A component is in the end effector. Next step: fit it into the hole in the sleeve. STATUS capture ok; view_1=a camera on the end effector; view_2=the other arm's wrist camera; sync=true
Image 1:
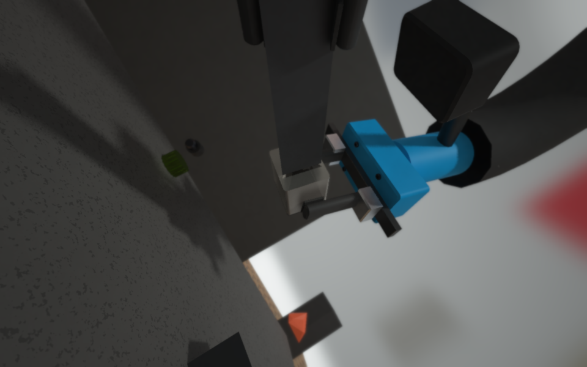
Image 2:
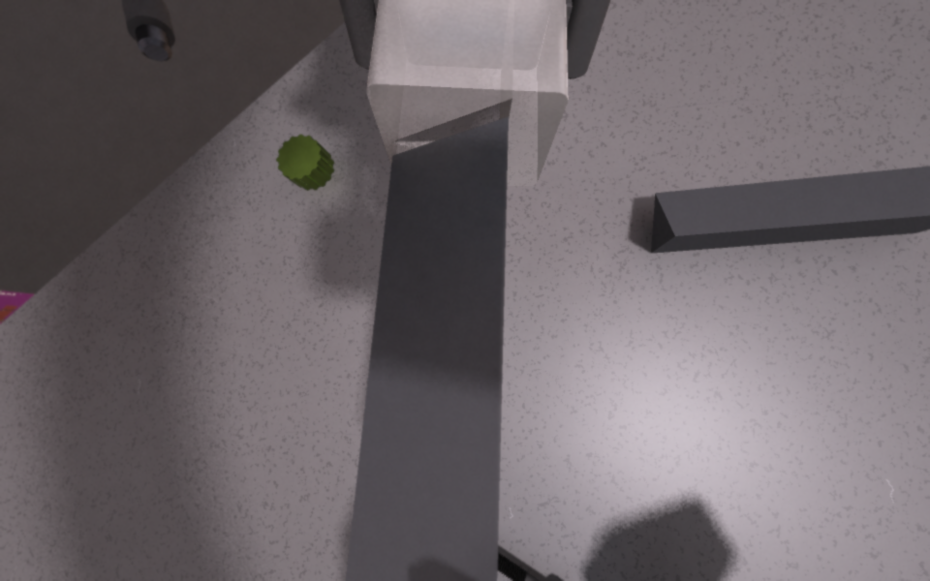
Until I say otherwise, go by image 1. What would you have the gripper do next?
It's lined up and straight, so guide it straight in.

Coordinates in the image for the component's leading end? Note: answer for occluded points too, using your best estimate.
(297, 160)

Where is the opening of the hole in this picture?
(298, 163)

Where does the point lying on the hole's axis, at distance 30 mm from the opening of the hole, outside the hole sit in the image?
(297, 130)

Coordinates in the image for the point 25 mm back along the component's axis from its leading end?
(297, 132)

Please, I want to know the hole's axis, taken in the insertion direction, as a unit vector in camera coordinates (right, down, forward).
[0.04, 0.54, 0.84]

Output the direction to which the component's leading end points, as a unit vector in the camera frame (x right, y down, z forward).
[0.04, 0.54, 0.84]

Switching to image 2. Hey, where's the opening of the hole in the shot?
(466, 145)

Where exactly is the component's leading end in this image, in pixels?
(464, 158)

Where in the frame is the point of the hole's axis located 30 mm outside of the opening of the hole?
(458, 283)

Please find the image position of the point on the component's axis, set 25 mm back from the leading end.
(458, 274)

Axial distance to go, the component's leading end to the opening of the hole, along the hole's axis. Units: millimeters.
3.1 mm

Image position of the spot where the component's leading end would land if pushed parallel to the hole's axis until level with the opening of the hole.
(465, 145)

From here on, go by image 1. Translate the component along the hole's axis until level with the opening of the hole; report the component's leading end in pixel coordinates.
(297, 163)
